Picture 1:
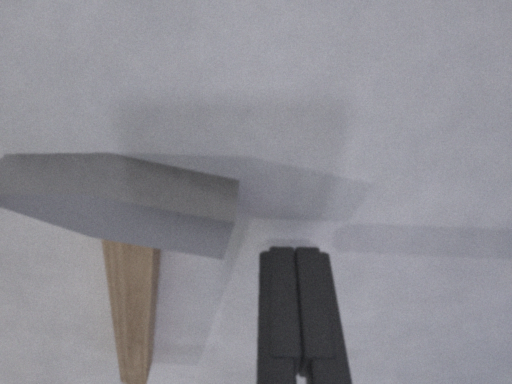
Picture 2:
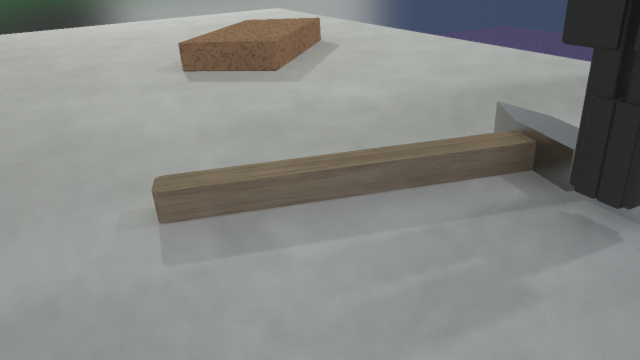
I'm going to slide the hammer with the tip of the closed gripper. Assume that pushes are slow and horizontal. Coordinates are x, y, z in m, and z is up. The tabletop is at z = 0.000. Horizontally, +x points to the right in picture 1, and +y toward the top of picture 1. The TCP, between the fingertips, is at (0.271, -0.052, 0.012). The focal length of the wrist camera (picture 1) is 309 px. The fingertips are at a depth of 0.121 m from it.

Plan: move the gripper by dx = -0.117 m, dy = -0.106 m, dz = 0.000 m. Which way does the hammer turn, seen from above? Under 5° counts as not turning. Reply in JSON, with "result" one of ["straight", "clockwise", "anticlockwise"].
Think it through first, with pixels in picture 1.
The push goes from (292, 260) to (94, 354).
In picture 1, it goes mostly left.
The center of mass is at (138, 225). Projected to the push's height, it's at (136, 231).
The push's line passes below the center of mass.
Pushing left, below the center of mass, turns it clockwise.
Answer: {"result": "clockwise"}

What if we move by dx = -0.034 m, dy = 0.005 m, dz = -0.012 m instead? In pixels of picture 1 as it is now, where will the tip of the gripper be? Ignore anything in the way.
(209, 227)

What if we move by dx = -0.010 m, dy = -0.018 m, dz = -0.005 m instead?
(267, 274)

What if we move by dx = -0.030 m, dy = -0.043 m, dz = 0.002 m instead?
(224, 313)
